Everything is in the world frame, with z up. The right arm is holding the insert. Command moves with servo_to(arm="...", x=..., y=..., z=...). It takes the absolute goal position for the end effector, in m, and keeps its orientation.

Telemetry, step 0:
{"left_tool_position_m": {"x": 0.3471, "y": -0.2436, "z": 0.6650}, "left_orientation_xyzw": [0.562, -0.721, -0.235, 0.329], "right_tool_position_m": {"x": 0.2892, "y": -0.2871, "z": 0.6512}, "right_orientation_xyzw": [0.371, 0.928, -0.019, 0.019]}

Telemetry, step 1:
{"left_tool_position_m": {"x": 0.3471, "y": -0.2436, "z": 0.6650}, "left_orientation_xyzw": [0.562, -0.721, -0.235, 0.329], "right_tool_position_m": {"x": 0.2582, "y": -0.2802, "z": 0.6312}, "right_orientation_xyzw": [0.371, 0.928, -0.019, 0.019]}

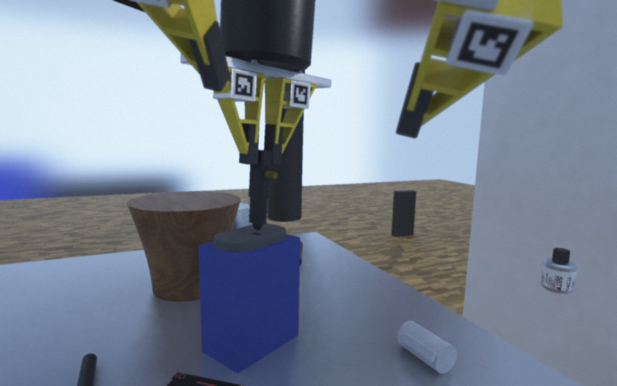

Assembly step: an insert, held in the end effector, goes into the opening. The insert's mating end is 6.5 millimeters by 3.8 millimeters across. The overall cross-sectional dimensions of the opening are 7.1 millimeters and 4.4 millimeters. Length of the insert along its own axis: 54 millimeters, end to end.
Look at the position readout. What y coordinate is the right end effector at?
-0.2802
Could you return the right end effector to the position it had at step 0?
servo_to(arm="right", x=0.2892, y=-0.2871, z=0.6512)
